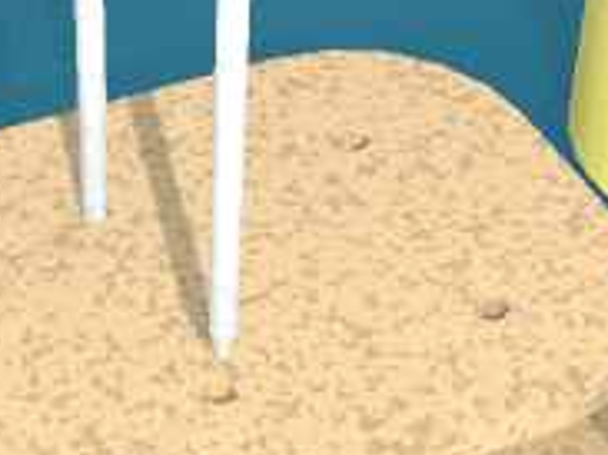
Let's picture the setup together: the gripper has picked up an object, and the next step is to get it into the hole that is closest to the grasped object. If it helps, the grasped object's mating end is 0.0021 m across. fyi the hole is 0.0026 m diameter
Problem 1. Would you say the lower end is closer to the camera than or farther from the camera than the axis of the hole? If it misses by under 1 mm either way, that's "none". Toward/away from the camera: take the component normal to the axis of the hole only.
none

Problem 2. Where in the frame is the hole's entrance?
(219, 392)

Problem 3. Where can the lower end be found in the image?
(221, 358)

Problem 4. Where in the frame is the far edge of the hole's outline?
(219, 380)

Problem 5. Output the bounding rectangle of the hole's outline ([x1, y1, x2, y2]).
[202, 380, 236, 403]

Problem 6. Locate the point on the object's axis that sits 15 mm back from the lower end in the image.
(226, 197)

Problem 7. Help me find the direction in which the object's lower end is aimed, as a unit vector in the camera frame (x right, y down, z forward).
[-0.04, 0.65, 0.76]

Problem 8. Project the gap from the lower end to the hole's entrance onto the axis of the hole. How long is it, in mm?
3.4 mm

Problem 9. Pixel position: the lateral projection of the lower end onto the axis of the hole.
(220, 358)

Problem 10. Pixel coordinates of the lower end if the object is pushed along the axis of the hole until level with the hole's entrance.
(220, 392)

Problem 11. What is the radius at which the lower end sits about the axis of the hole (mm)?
0.1
